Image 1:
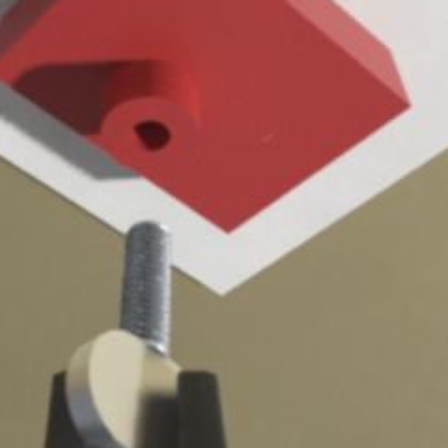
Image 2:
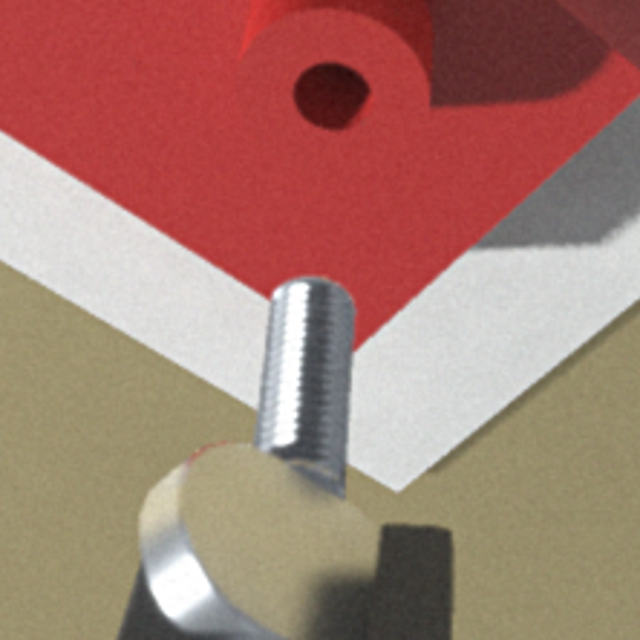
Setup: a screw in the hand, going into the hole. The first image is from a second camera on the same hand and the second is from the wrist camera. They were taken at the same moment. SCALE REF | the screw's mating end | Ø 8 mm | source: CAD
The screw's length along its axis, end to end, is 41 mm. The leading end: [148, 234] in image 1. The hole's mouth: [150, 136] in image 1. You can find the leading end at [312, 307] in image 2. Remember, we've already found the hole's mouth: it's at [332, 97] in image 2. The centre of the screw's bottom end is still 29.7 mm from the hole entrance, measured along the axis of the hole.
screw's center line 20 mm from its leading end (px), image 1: [143, 334]
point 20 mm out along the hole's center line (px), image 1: [149, 208]
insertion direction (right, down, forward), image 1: [0.03, -0.57, 0.82]
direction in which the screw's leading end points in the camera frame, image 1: [0.05, -0.58, 0.82]
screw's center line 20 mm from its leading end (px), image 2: [299, 461]
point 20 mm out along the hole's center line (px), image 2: [317, 212]
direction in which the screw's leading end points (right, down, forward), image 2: [-0.04, -0.71, 0.70]
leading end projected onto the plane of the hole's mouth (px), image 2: [336, 126]
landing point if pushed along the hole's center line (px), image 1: [150, 122]
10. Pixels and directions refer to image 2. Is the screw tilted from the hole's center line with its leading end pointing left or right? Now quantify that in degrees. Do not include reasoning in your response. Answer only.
left, 2°
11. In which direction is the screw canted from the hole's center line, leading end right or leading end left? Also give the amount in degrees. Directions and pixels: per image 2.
left, 2°
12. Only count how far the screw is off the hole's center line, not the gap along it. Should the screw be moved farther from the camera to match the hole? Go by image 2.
No
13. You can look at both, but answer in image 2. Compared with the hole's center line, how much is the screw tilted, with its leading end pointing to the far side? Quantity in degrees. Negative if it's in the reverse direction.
0
